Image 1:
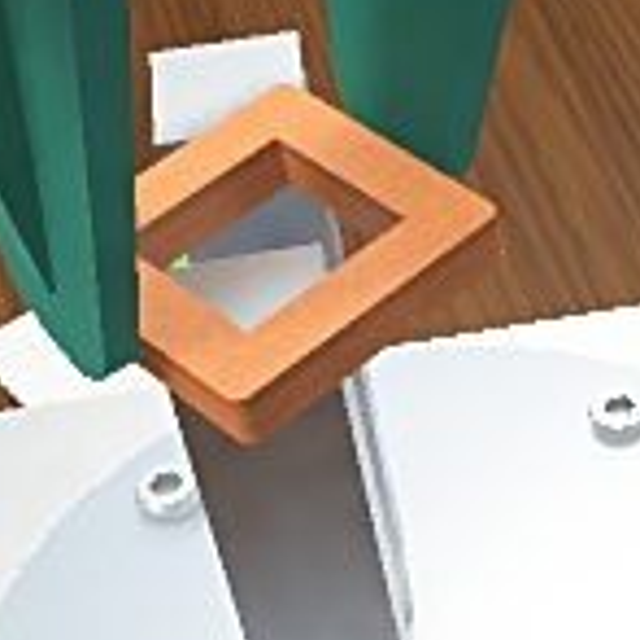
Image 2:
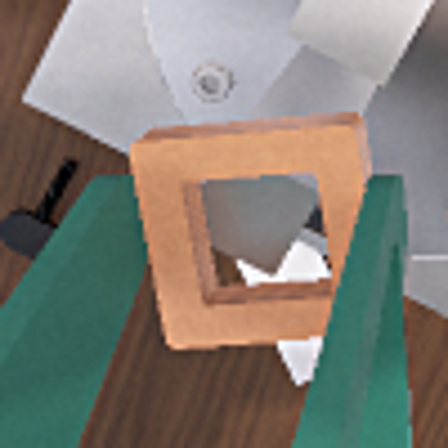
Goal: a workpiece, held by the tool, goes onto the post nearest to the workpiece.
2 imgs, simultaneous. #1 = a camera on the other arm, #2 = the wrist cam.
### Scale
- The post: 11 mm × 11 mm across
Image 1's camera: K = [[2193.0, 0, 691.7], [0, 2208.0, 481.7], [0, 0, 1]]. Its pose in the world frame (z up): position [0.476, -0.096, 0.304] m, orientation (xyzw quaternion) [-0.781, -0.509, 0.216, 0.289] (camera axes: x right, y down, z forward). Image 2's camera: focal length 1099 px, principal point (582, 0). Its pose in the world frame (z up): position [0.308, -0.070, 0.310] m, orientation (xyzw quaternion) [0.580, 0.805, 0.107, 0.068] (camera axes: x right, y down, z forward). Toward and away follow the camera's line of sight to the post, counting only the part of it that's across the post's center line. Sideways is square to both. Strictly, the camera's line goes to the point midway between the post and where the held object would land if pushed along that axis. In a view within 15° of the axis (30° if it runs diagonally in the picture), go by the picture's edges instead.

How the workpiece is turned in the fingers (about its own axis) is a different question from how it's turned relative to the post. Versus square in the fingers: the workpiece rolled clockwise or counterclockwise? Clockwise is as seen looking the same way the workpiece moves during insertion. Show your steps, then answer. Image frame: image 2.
Across its leading end, its midline runs from (164, 230) to (379, 213)
Square in the fingers, that would run from (163, 220) to (379, 223)
So it's rolled about 6° counterclockwise
=> counterclockwise
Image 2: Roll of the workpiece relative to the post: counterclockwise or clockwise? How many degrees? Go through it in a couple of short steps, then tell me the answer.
Across its leading end, its midline runs from (164, 230) to (379, 213)
Matched to the post, that would run from (173, 169) to (367, 273)
So it's rolled about 36° counterclockwise
=> 36° counterclockwise
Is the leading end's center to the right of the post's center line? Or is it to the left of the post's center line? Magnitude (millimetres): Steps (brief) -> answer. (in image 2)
Leading end at (271, 221), post at (249, 212)
Gap along the axis ≈ 1.5 mm
Pushed straight on, it lands at (275, 215)
Its miss has a component of 23.3 px right
Scale that way ≈ 9.86 px/mm
Offset = 23.3 / 9.86 = 2.4 mm
=> 2.4 mm right
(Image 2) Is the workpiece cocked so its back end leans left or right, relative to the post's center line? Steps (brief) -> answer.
Leading end at (271, 221)
10 mm back along its center line: (239, 268)
If it were straight, that would be at (243, 270)
The difference has a component of 4.5 px left
At about 10.92 px/mm, that's 4.5 / 10.92 = 0.4 mm
Its back end leans asin(0.4 / 10) = 2° that way, so its leading end points right
=> left
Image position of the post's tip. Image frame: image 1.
(245, 310)
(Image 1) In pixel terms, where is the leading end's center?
(276, 278)
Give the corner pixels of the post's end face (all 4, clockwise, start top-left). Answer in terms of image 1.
(159, 268), (321, 242), (335, 353), (164, 381)
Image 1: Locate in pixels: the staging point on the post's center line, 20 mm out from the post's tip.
(180, 62)
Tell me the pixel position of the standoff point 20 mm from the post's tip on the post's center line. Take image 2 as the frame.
(184, 315)
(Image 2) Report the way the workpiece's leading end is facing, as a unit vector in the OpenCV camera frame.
[0.02, -0.23, 0.97]
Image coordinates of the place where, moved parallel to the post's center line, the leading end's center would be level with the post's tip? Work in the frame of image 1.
(280, 294)
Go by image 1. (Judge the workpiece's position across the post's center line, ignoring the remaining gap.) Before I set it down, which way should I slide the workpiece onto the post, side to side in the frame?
Left
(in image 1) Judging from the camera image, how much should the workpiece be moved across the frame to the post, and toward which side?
2.5 mm toward the left
